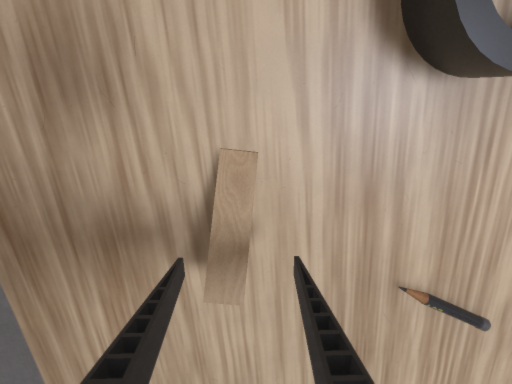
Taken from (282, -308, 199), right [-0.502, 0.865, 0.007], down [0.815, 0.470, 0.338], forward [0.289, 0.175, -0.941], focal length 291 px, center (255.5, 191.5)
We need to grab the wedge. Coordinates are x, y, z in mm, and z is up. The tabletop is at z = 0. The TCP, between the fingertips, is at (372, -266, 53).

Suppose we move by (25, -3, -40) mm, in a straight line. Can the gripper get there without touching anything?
Yes.

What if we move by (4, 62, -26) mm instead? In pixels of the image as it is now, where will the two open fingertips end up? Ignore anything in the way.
(269, 286) and (359, 284)

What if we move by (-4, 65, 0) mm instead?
(282, 307) and (385, 306)

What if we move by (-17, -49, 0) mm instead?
(115, 204) and (234, 203)

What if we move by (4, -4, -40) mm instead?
(188, 236) and (278, 234)

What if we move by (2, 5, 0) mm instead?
(190, 272) and (299, 270)

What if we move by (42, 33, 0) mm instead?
(202, 335) and (301, 334)
